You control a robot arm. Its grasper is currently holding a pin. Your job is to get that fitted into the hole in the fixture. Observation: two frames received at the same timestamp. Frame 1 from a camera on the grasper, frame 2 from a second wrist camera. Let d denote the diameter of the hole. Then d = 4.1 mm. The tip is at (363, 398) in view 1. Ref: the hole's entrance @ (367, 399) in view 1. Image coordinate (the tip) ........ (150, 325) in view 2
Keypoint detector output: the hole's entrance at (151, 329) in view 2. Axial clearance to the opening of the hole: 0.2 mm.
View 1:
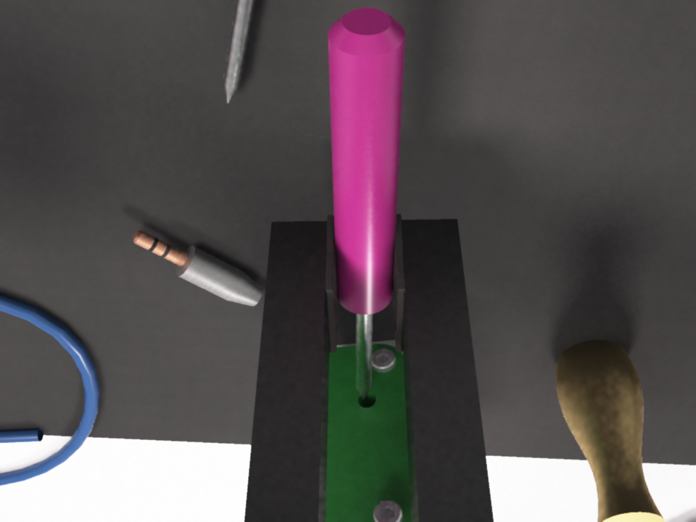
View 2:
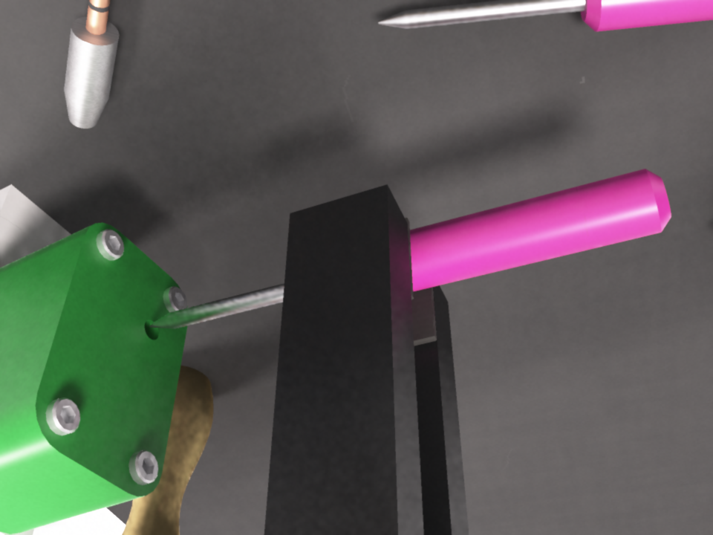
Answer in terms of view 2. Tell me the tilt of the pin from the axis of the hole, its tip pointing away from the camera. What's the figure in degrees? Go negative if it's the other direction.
-5
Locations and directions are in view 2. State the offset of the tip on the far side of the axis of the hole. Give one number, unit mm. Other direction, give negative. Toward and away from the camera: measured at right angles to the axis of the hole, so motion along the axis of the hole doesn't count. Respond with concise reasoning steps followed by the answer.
View 2: tip at (150, 325), hole at (151, 329)
View 1: tip at (363, 398), hole at (367, 399)
Let g be the gap along the axis, d the offset away from view 2's camera, and s the offset downward in view 2
s ≈ -0.8 mm
In view 2 it looks 0.0 mm out along the axis: 0.8 g + 0.59 d = 0.0
In view 1 it looks -0.6 mm across the axis (right is positive): 0.82 d + 0.57 s = -0.6
Solving: g = 0.1 mm, d = -0.2 mm
So: -0.2
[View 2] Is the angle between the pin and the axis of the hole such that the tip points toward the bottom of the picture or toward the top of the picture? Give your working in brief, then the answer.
Tip at (150, 325)
50 mm back along its center line: (390, 265)
If it were straight, that would be at (373, 238)
The difference has a component of 32.4 px toward the bottom of the picture
At about 5.67 px/mm, that's 32.4 / 5.67 = 5.7 mm
Its back end leans asin(5.7 / 50) = 7° that way, so its tip points toward the top of the picture
So: up
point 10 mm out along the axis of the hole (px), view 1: (360, 375)
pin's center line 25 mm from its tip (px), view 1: (364, 333)
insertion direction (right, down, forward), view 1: [0.16, 0.66, 0.74]
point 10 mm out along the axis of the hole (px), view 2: (192, 314)
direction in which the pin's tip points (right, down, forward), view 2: [-0.93, 0.23, 0.28]
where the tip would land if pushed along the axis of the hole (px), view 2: (149, 326)
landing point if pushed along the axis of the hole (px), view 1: (363, 398)
